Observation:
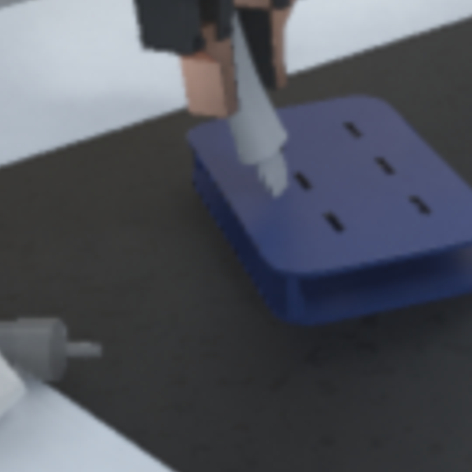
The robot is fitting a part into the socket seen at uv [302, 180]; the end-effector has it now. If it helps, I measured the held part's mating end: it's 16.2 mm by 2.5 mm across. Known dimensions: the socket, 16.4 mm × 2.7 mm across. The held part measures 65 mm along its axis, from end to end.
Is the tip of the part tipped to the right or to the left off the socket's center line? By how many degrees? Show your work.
Tip at (281, 190)
30 mm back along its center line: (248, 112)
If it were straight, that would be at (273, 107)
The difference has a component of 25.1 px to the left
At about 2.99 px/mm, that's 25.1 / 2.99 = 8.4 mm
Its rear end leans asin(8.4 / 30) = 16° that way, so its tip points to the right
Final answer: right, 16 deg
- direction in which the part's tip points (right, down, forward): [0.34, 0.91, 0.24]
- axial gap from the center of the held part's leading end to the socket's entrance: 0.6 mm
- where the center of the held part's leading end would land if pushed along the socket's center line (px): (281, 192)
